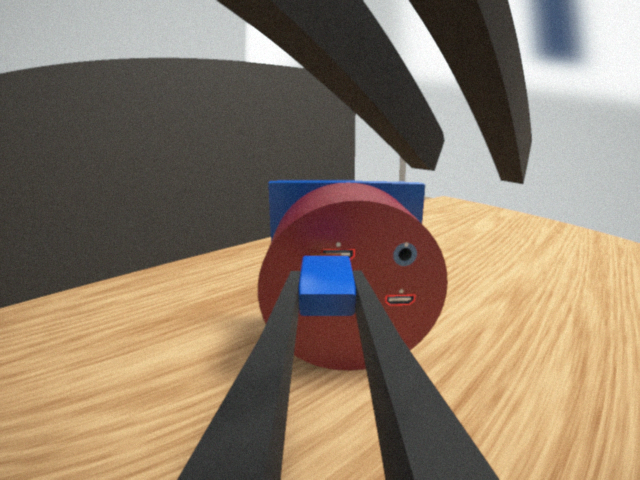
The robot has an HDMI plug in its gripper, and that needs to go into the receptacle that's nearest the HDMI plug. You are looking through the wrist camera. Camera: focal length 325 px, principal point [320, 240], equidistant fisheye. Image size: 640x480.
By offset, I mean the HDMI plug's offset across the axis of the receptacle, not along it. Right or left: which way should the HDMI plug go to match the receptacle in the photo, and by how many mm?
Right, 5.9 mm
